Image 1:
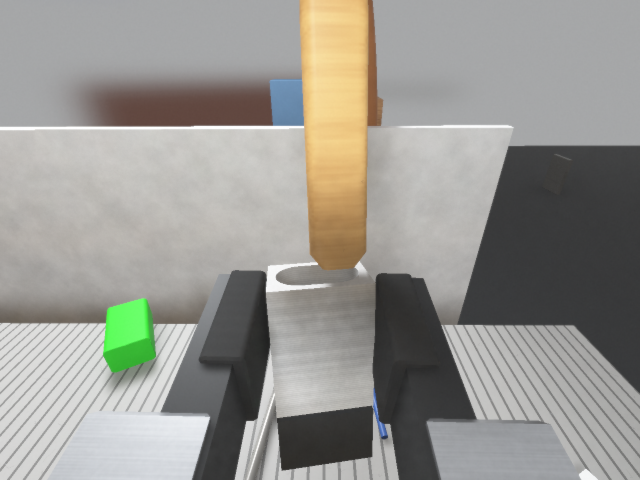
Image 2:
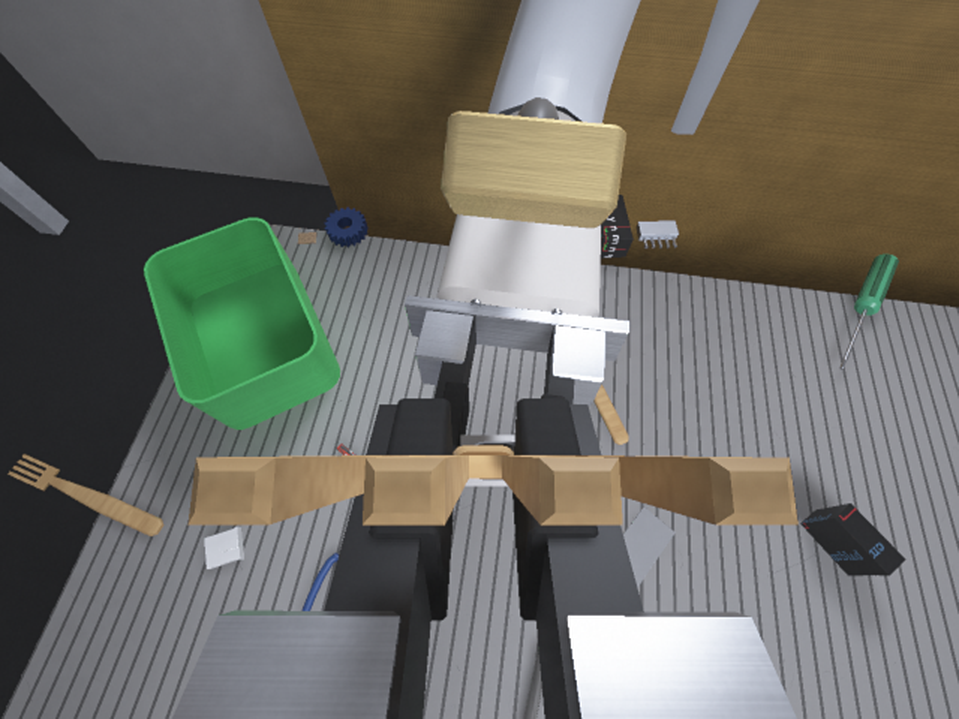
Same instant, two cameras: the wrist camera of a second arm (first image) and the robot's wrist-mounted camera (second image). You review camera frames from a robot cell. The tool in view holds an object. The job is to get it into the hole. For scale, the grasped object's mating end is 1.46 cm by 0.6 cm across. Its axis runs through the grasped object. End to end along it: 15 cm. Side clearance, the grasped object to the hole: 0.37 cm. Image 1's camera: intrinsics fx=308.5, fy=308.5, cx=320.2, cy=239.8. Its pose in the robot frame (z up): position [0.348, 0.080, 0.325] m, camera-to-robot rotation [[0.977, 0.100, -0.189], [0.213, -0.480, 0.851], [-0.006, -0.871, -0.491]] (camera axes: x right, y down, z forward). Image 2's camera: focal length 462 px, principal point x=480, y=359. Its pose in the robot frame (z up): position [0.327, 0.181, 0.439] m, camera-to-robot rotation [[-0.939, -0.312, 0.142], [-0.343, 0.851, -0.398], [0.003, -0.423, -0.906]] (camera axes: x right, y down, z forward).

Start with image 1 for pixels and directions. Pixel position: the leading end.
x=338, y=266
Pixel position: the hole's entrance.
x=317, y=273
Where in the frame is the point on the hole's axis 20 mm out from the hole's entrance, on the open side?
x=314, y=197
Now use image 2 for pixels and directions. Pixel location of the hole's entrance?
x=498, y=460
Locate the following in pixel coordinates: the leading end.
x=482, y=457
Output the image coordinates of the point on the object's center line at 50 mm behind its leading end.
x=483, y=458
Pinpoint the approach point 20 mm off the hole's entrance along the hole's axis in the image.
x=500, y=461
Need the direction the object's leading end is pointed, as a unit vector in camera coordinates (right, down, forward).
[0.00, 0.20, 0.98]
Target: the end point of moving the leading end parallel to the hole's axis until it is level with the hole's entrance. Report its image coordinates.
x=482, y=457
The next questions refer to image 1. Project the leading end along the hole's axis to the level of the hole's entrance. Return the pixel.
x=338, y=273
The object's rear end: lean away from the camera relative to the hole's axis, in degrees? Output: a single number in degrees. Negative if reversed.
0
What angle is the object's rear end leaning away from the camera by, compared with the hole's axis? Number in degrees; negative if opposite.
0
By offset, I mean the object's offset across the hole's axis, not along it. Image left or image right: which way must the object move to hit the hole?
Image left
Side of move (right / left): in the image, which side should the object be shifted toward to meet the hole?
Left
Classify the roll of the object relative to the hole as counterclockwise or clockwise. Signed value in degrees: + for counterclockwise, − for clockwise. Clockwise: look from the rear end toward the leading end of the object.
0
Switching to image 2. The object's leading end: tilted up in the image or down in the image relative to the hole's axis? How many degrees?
0°
